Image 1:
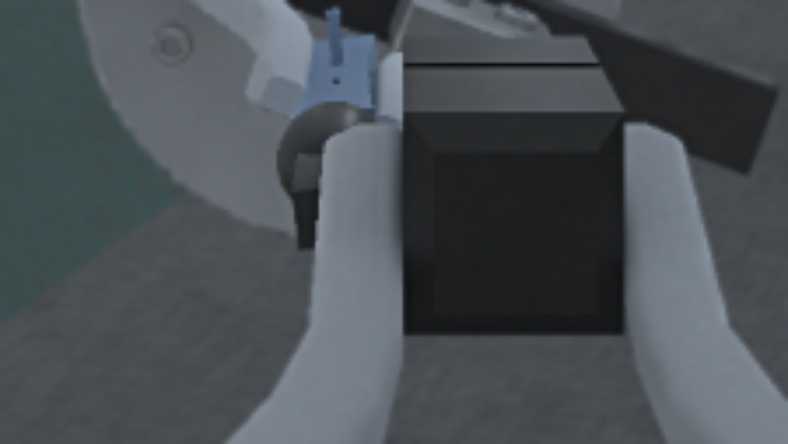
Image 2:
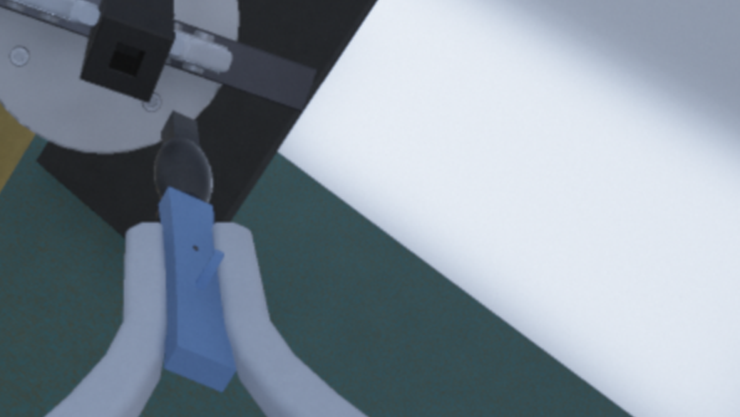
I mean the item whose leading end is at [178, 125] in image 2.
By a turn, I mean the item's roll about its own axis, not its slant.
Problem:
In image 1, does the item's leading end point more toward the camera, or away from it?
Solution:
Toward

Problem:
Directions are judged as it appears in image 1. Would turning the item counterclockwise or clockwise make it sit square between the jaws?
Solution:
Clockwise

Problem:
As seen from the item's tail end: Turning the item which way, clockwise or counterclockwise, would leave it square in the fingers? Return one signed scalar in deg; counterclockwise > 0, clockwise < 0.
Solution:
+26

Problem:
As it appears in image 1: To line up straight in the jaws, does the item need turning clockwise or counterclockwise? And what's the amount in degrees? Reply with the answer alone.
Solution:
26 degrees clockwise

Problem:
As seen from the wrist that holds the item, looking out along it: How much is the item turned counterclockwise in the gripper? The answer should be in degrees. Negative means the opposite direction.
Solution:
-26
